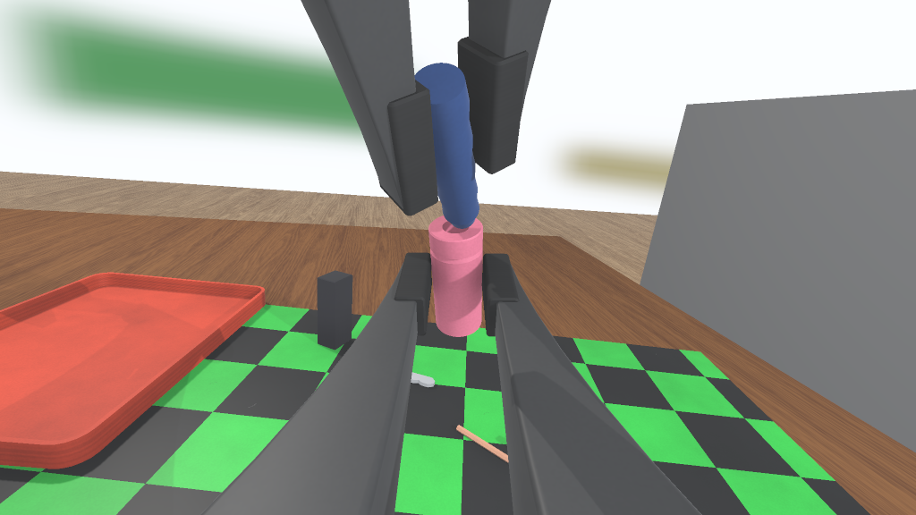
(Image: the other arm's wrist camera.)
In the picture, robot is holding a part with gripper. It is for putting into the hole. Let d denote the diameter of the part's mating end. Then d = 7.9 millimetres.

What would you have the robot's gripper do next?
Swing the part's rear end 5° to the right and 32° away from the viewer, pivoting on its leading end. Shift the part 2.1 mm to the left and 0.9 mm toward the viewer. Then slide it straight in.
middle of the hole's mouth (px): (455, 226)
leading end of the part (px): (462, 217)
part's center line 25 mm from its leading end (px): (453, 168)
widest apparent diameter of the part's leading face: 26 px
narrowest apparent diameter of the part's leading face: 23 px
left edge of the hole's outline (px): (442, 226)
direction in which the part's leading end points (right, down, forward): [0.10, 0.38, 0.92]
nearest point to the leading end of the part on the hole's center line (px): (455, 219)
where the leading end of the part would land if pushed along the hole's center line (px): (462, 224)
